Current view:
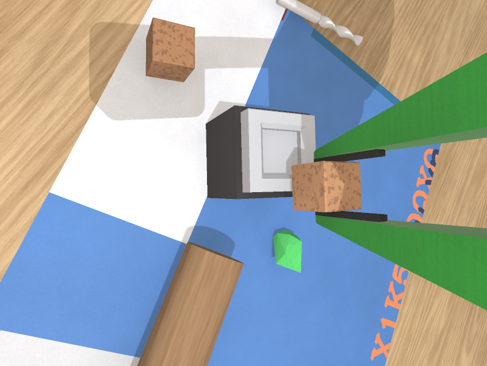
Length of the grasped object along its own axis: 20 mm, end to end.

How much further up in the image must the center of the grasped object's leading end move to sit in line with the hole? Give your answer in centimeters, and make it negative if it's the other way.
1.66

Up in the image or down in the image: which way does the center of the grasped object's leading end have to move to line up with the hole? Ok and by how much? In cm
1.66 cm up

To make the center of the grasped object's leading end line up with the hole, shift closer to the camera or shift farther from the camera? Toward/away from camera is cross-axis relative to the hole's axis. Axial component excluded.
Closer

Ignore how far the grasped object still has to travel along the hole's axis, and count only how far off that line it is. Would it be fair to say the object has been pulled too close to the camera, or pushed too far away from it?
pushed
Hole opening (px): [285, 151]
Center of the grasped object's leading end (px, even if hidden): [308, 187]
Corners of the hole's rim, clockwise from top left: [264, 126], [302, 130], [304, 174], [265, 174]
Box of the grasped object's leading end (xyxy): [291, 167, 325, 208]
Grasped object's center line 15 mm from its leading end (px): [333, 186]
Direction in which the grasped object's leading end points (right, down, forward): [-0.46, 0.04, 0.89]
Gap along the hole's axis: 0.13 cm
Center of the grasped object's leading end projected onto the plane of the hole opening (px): [307, 187]
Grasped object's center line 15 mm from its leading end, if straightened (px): [333, 186]
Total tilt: 1°
